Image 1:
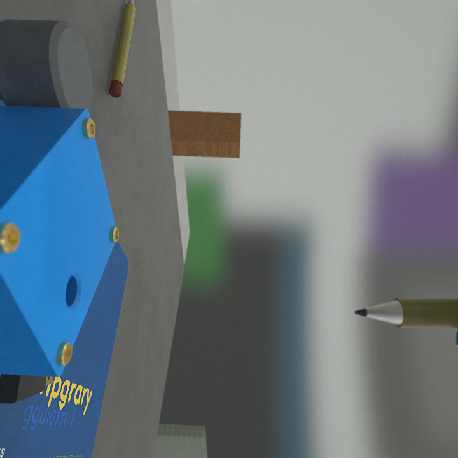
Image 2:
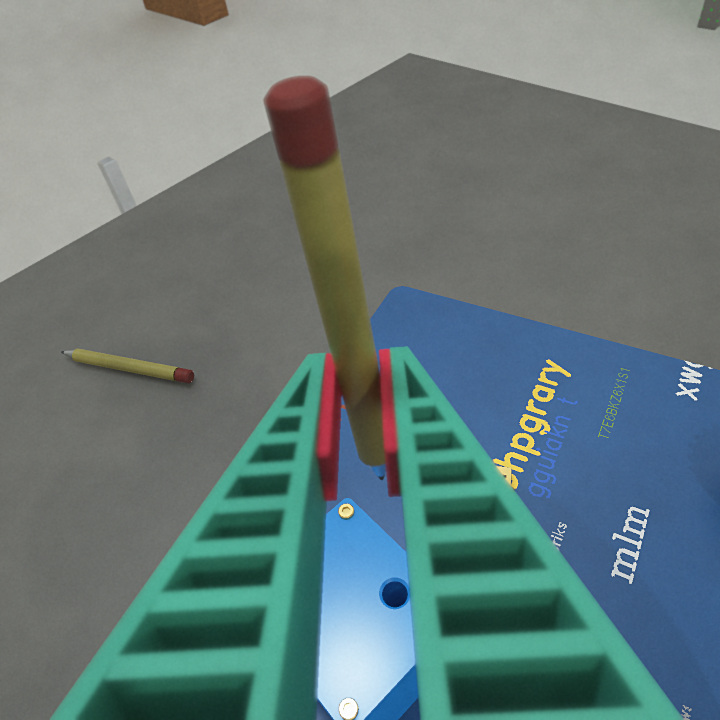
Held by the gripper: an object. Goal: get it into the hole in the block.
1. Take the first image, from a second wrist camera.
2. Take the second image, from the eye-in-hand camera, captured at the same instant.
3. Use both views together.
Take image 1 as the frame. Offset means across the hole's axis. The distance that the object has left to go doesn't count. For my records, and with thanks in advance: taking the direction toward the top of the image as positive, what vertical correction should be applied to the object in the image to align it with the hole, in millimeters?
+2.8 mm
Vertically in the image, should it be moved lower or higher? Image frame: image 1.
Higher
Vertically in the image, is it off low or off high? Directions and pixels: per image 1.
Low
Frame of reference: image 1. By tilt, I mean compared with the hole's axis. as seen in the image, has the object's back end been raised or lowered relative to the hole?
it's been raised.
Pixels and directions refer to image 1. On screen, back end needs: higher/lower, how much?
Lower, 2°
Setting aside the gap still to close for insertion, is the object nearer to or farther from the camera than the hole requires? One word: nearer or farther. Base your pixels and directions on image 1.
nearer
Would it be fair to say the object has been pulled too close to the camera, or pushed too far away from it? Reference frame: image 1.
pulled
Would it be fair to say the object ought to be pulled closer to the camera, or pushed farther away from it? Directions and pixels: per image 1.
pushed
